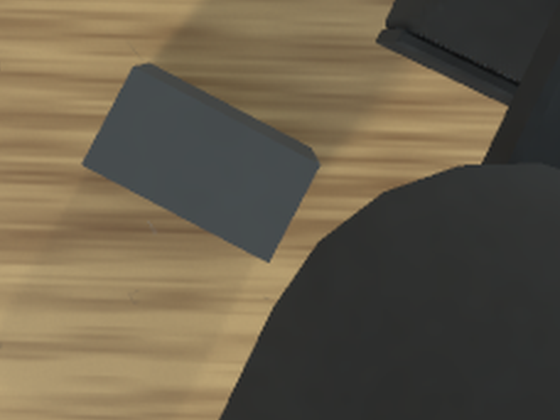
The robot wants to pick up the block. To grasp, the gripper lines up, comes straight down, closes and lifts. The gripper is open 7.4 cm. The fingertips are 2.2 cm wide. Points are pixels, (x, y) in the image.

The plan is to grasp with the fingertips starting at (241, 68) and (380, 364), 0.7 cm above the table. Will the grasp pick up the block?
No
